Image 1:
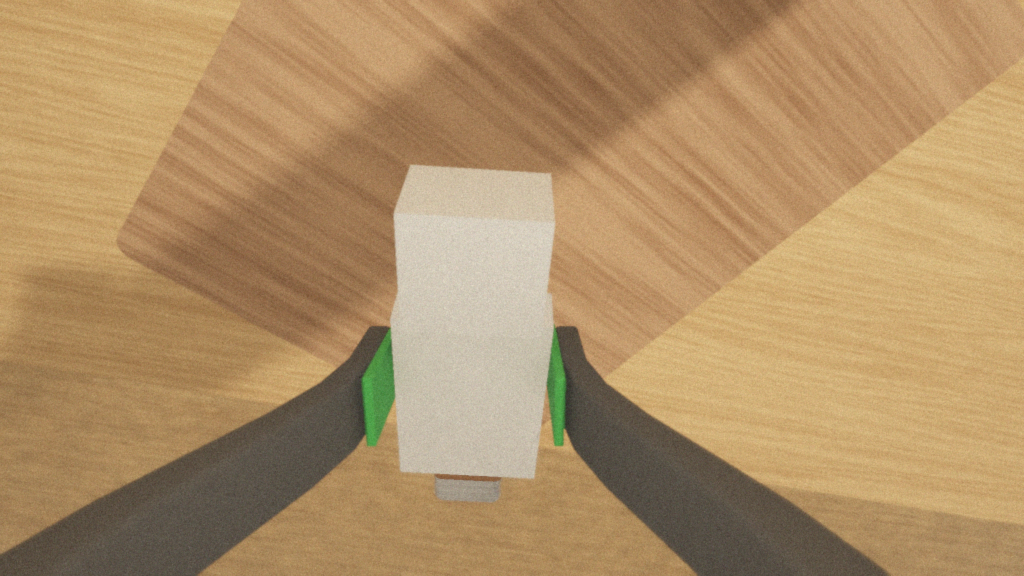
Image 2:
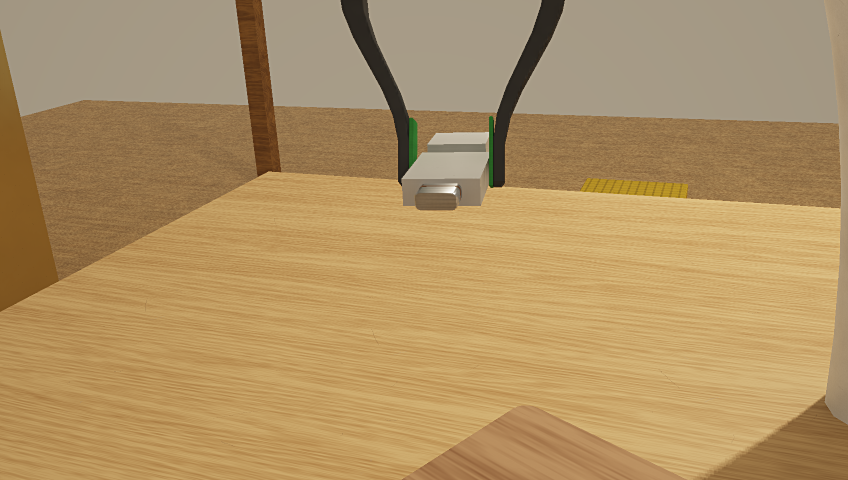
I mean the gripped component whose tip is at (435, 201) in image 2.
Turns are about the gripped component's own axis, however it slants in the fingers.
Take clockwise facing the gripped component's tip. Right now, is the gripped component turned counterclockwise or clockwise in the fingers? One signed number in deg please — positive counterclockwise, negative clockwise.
1
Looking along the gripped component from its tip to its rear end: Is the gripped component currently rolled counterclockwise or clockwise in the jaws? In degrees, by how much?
1° counterclockwise
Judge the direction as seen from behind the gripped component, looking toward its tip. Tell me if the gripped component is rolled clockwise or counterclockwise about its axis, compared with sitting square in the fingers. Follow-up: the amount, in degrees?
1° clockwise
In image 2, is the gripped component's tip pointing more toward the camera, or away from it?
toward
